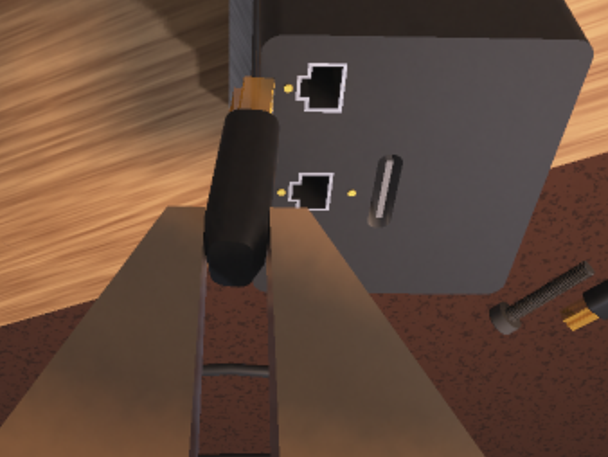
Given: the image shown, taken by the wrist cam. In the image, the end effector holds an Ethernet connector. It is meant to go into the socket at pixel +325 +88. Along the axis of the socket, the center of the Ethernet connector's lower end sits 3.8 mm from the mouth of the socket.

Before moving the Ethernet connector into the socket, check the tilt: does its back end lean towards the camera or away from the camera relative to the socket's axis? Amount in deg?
1 degree towards

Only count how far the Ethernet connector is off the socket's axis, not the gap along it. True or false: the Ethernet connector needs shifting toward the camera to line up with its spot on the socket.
False

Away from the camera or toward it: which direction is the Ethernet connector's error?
Toward the camera.

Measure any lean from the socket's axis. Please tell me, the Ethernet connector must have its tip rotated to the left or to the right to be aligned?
To the left.

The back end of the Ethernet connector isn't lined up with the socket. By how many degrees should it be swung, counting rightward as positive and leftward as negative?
+6°
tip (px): [258, 98]
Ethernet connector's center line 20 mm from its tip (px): [249, 157]
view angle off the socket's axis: 37 degrees
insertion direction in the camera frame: [-0.01, -0.68, 0.73]
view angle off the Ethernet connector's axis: 38 degrees
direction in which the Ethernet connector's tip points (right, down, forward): [0.10, -0.67, 0.73]
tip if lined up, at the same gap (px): [326, 98]
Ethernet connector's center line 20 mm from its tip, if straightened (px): [259, 157]
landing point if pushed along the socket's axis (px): [258, 87]
